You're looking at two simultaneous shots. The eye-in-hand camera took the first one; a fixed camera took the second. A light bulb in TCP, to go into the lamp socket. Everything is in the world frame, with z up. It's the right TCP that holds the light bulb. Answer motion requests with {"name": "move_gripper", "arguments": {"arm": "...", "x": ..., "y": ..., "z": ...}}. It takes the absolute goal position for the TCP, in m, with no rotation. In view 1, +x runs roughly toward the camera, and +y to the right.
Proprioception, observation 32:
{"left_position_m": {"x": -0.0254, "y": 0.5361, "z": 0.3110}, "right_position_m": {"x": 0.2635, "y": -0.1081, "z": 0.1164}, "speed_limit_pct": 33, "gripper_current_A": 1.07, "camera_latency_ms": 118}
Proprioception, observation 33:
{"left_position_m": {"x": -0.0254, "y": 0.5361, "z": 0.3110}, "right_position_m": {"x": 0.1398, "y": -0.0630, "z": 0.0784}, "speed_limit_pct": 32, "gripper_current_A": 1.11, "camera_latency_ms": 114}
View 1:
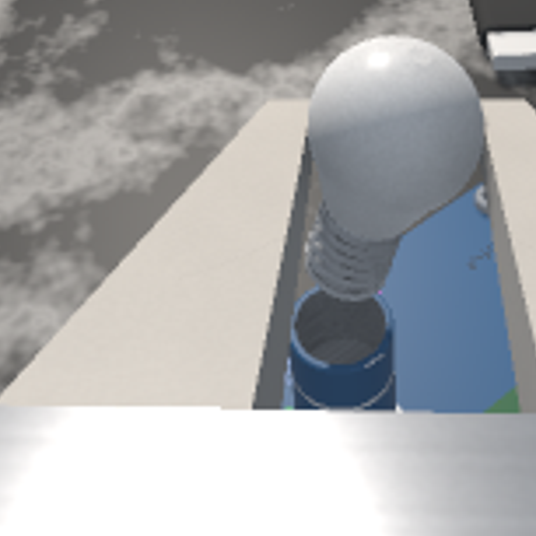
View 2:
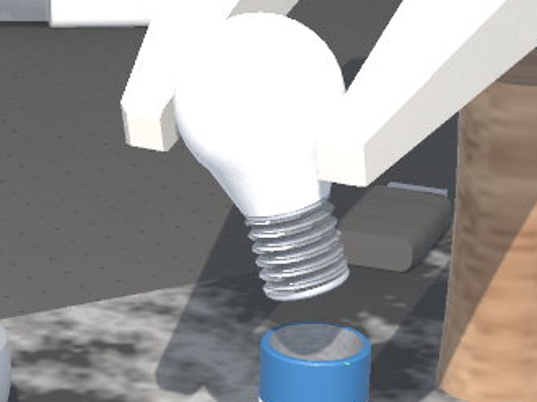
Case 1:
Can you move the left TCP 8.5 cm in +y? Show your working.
Now at {"x": -0.0254, "y": 0.5361, "z": 0.3110}
Move by {"x": 0.0000, "y": 0.0850, "z": 0.0000}
x: -0.0254 + 0.0000 = -0.0254
y: 0.5361 + 0.0850 = 0.6211
z: 0.3110 + 0.0000 = 0.3110
So: {"name": "move_gripper", "arguments": {"arm": "left", "x": -0.0254, "y": 0.6211, "z": 0.3110}}
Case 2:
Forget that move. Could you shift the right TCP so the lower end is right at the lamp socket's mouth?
{"name": "move_gripper", "arguments": {"arm": "right", "x": 0.1424, "y": -0.0639, "z": 0.0680}}
